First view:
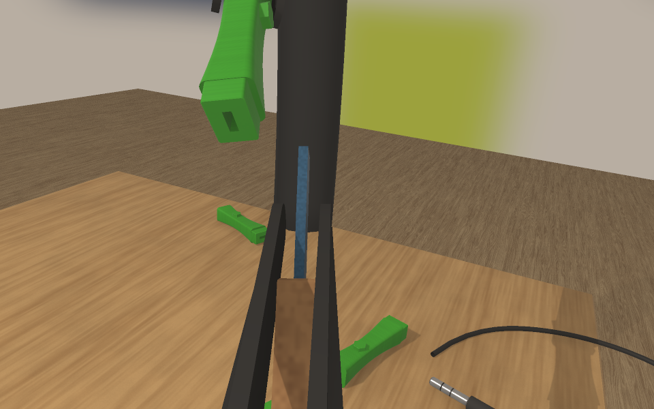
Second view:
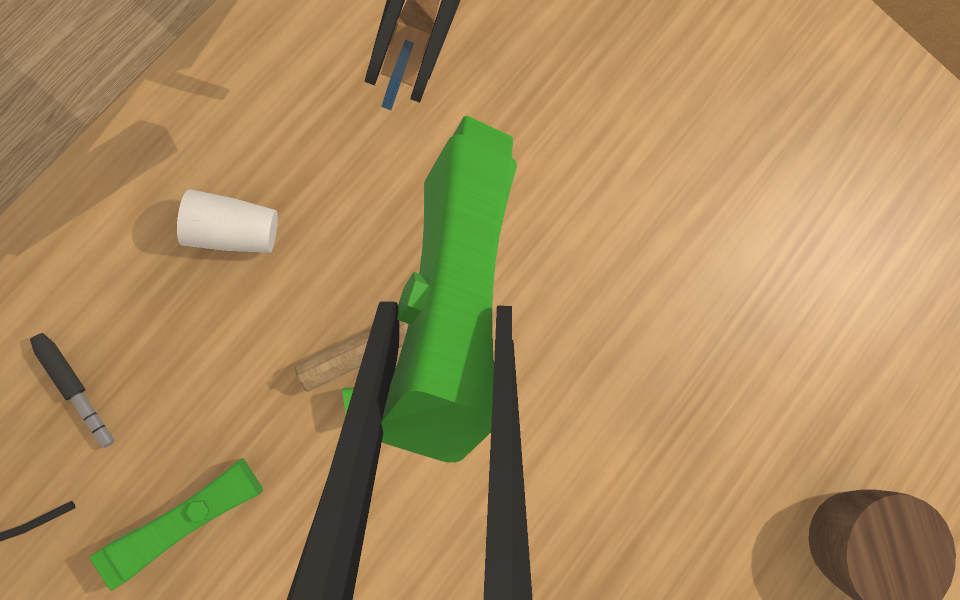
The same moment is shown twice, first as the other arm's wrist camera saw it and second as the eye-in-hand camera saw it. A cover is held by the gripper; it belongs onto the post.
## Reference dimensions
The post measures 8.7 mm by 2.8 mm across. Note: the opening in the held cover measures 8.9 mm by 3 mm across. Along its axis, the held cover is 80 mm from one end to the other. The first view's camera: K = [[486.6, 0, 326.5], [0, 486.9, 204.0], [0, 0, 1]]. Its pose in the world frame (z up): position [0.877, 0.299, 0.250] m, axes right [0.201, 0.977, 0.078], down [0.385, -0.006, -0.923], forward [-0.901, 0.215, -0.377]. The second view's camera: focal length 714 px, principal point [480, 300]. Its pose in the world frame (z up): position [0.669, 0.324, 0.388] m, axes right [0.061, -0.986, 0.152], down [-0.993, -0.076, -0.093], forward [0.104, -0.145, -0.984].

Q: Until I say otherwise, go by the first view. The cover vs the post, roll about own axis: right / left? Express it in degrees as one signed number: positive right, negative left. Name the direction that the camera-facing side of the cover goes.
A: -6
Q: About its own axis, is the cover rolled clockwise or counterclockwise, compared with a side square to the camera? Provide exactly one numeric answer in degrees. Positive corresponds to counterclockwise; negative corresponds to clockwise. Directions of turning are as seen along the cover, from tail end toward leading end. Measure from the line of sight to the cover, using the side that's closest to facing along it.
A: -22
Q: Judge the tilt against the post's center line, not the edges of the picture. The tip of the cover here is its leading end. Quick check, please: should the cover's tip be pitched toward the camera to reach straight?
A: No
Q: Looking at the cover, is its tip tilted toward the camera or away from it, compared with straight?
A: toward
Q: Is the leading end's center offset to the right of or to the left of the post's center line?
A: Left
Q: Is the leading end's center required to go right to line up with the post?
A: Yes
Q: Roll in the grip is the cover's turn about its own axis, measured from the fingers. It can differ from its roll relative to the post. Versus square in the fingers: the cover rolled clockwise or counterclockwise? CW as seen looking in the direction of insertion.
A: Clockwise
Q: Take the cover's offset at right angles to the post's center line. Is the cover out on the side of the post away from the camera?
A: Yes
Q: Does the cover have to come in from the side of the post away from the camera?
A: Yes
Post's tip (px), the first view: [304, 151]
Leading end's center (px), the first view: [230, 121]
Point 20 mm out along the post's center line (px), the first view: [306, 92]
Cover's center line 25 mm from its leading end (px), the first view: [238, 67]
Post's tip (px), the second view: [391, 93]
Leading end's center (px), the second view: [472, 153]
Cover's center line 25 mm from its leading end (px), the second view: [463, 221]
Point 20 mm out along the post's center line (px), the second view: [382, 118]
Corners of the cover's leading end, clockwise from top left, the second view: [464, 113], [514, 136], [479, 190], [432, 169]
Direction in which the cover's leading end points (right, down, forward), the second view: [0.08, -0.75, 0.66]
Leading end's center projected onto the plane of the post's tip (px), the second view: [473, 138]
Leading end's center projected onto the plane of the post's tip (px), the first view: [227, 155]
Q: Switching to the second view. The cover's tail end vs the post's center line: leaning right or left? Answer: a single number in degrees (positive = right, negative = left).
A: -1
